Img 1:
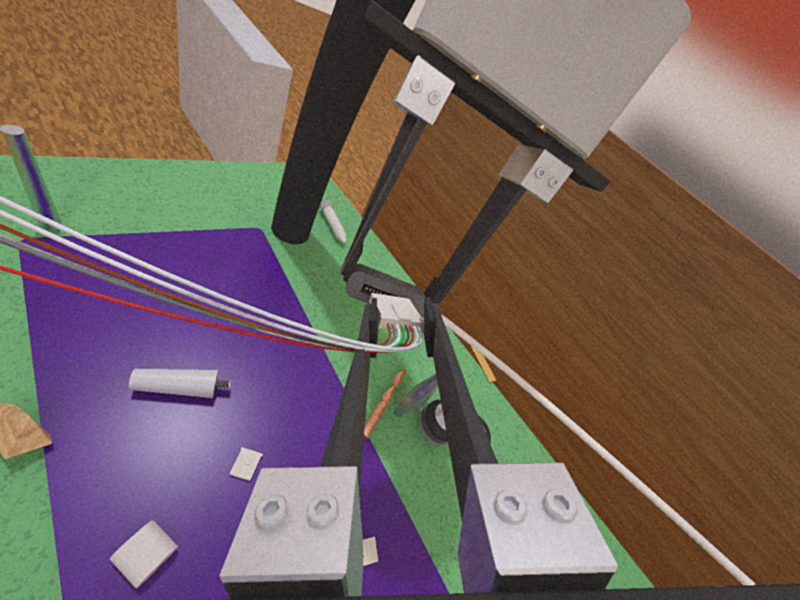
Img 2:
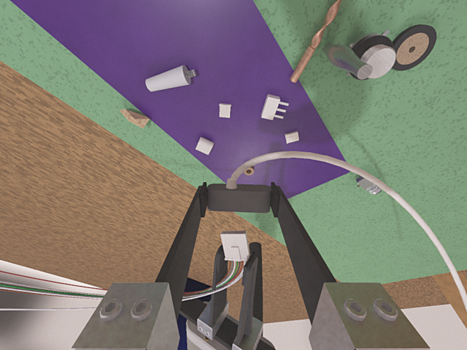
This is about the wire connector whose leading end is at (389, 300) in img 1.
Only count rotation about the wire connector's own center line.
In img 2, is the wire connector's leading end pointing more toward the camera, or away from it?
Toward

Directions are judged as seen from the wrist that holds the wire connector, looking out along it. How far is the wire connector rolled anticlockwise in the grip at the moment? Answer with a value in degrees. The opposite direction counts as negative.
-17

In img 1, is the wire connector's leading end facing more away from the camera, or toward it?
Away
